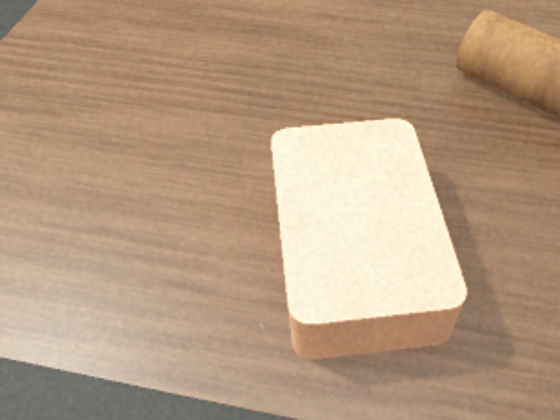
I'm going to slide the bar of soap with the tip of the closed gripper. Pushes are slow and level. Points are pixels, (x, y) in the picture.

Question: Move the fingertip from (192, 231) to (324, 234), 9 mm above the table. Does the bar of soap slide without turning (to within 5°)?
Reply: Yes.
